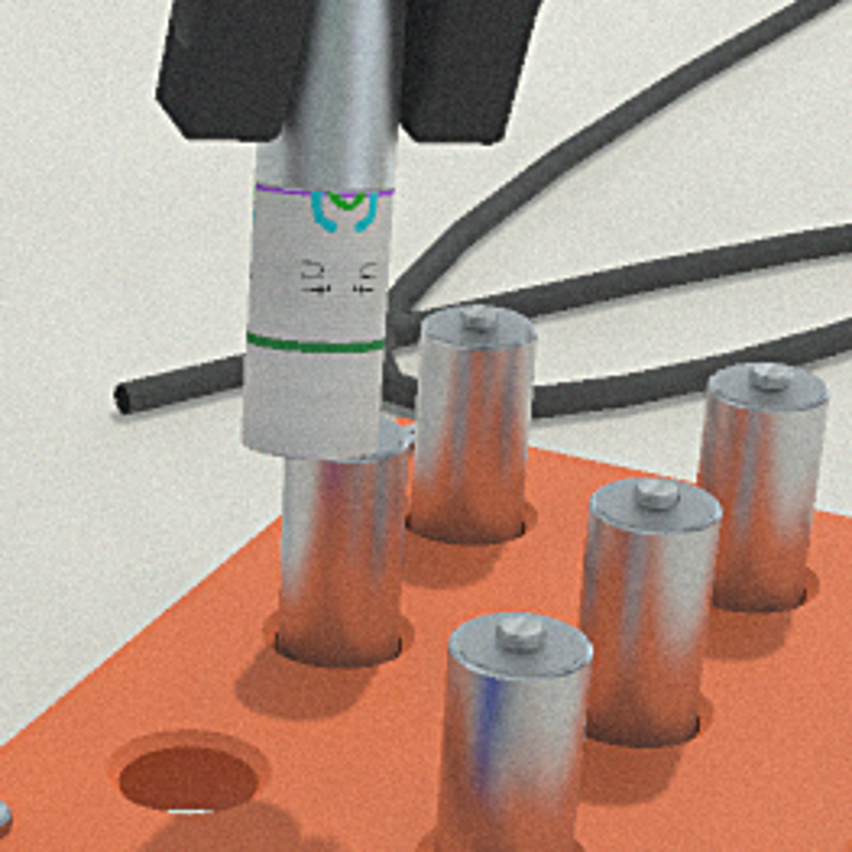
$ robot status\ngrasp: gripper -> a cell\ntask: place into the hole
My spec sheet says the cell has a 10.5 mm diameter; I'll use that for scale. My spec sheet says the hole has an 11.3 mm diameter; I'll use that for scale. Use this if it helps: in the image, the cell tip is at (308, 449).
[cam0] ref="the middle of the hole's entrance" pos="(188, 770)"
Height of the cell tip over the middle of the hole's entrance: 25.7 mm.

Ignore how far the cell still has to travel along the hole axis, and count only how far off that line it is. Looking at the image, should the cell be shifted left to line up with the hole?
Yes

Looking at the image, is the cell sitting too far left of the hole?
No

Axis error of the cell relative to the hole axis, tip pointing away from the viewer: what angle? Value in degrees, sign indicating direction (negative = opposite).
-15

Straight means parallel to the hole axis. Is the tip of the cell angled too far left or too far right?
Too far left

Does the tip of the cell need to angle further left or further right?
Further right

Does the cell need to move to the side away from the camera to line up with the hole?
No
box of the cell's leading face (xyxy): [243, 437, 374, 460]
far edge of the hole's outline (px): (190, 735)
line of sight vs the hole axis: 60 degrees
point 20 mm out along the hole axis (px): (191, 545)
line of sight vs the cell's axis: 80 degrees
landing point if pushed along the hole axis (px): (297, 739)
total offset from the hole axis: 10.3 mm
